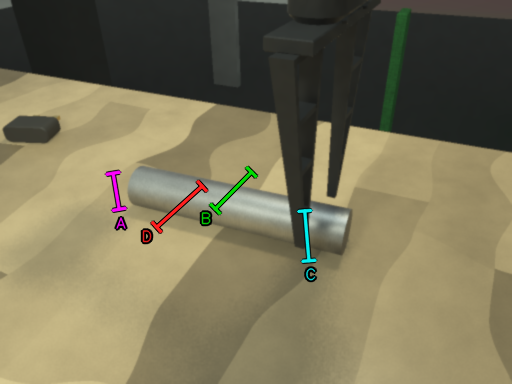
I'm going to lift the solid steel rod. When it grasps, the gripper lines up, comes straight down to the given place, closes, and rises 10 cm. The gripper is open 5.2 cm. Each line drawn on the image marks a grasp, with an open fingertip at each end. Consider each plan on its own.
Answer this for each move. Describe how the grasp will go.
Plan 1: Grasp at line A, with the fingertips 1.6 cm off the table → The fingers miss it, and close on air.
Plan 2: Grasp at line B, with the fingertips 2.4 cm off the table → It slips out of the fingers as they lift.
